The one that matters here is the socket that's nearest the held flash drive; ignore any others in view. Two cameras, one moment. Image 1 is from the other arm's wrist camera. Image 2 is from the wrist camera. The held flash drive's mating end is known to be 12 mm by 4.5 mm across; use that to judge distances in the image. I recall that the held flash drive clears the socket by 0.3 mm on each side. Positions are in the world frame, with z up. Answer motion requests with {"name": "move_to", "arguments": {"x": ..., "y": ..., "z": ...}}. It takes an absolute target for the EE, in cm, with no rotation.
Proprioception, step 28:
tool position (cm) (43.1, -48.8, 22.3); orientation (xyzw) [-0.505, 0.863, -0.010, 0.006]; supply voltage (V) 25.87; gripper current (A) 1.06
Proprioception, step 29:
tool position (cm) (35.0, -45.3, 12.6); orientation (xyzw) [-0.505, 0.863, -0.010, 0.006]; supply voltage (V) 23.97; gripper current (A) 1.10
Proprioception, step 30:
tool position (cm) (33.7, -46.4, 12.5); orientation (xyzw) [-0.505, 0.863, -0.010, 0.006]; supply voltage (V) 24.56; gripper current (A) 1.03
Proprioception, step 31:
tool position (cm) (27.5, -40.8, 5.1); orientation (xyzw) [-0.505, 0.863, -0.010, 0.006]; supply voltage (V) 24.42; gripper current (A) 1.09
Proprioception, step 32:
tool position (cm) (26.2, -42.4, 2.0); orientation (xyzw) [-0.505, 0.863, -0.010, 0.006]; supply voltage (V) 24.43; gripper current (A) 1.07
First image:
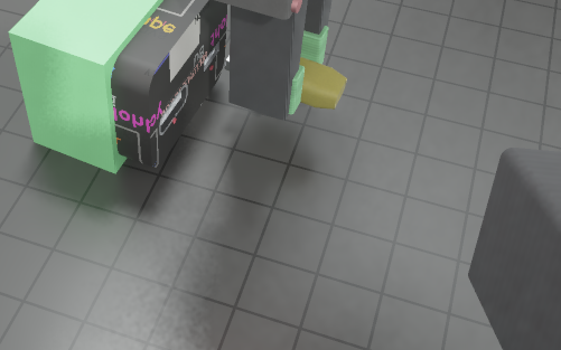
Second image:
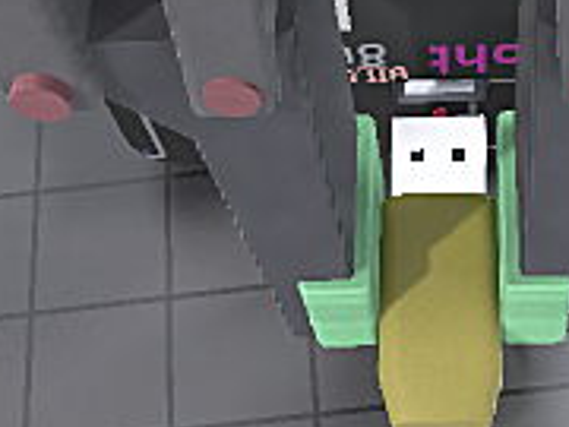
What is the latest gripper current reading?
1.07 A
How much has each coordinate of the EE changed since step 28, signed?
(-16.9, 6.4, -20.3)
